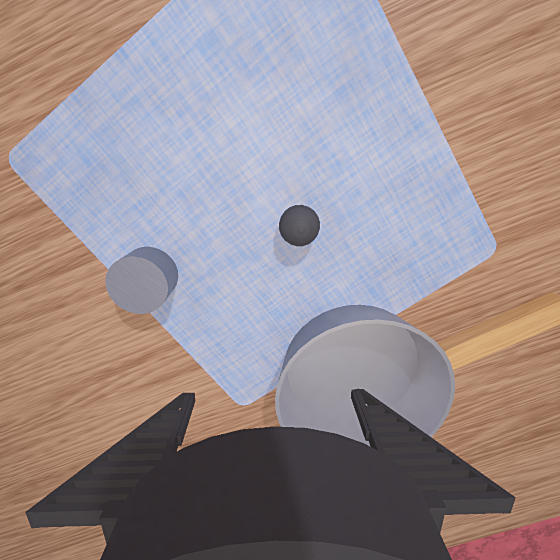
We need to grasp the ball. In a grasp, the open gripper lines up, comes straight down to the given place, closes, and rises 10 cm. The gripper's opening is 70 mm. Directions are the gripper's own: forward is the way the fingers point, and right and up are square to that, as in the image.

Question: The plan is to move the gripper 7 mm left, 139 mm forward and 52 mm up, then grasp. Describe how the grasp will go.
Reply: A finger hits the ball on the way in.

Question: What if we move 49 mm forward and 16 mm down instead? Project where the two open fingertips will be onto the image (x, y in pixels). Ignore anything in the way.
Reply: [215, 362] and [330, 360]

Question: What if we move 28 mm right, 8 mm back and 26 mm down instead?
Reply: [259, 452] and [411, 448]

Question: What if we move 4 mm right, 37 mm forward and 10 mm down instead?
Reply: [218, 365] and [341, 363]

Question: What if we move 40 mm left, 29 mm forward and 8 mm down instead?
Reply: [134, 374] and [264, 371]

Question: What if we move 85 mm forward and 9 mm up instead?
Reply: [221, 301] and [323, 299]

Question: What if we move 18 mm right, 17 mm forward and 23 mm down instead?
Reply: [241, 409] and [374, 406]

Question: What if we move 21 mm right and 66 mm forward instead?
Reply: [250, 325] and [359, 324]

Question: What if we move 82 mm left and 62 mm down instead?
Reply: [43, 500] and [183, 496]
